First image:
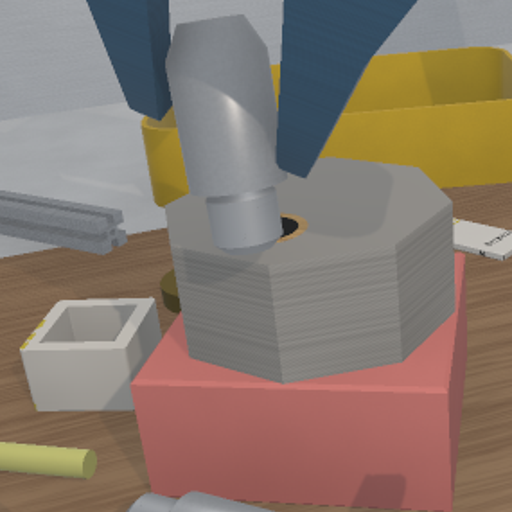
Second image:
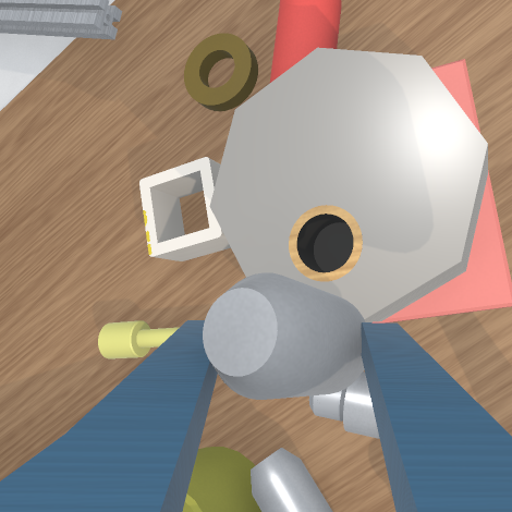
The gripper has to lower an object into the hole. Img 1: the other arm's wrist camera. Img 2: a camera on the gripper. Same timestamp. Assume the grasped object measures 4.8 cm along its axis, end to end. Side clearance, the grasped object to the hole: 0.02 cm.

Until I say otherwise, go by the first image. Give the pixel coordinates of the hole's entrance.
(267, 228)

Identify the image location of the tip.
(250, 247)

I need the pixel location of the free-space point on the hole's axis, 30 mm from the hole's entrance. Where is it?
(252, 107)

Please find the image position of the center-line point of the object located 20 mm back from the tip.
(233, 155)

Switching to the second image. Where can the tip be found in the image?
(345, 346)

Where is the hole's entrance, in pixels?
(324, 242)

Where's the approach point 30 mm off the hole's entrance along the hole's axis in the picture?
(281, 224)

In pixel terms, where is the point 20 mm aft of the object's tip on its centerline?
(311, 341)

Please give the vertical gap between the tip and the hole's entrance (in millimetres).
6.5

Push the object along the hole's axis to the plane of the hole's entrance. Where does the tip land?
(352, 344)

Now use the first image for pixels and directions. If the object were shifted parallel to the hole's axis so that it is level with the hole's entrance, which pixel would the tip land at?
(253, 275)

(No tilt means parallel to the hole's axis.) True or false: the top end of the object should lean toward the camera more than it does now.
True

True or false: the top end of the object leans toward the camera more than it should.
False

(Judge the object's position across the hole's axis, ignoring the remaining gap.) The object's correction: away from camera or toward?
Away from the camera.

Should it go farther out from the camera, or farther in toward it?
Farther out from the camera, 26.3 mm.

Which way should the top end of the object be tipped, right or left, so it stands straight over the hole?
It should be tipped right.

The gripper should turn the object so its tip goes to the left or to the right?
So the tip goes to the left.

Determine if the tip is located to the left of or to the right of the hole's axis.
left

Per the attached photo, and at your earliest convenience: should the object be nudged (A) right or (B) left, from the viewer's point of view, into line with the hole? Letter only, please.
A

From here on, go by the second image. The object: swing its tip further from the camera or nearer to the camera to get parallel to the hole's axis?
further

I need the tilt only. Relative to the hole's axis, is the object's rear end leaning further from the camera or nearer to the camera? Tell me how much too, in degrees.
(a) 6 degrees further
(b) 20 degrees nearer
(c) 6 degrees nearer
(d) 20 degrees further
a

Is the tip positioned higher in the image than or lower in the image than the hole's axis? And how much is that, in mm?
24.5 mm lower

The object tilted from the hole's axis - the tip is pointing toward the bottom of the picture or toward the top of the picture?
down

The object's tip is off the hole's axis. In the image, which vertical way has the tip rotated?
Down
